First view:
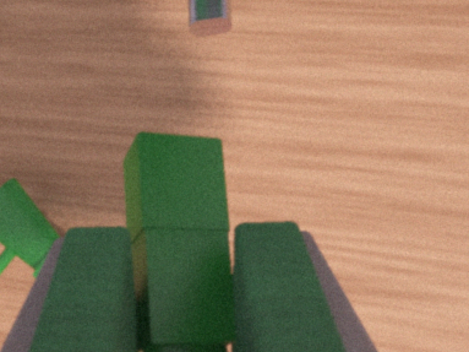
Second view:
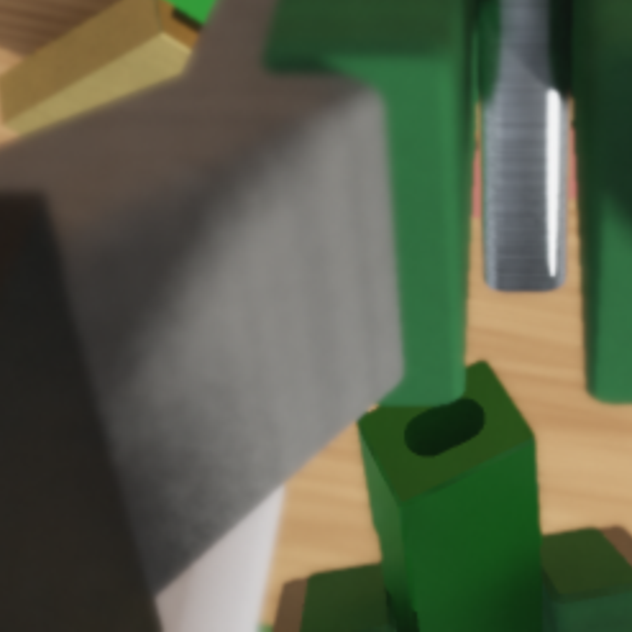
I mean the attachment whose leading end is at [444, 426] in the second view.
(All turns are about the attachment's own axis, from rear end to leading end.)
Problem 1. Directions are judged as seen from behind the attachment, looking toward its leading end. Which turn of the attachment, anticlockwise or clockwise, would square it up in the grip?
Anticlockwise

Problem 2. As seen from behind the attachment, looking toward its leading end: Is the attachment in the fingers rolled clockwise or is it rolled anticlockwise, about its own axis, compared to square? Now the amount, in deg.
Clockwise, 18°
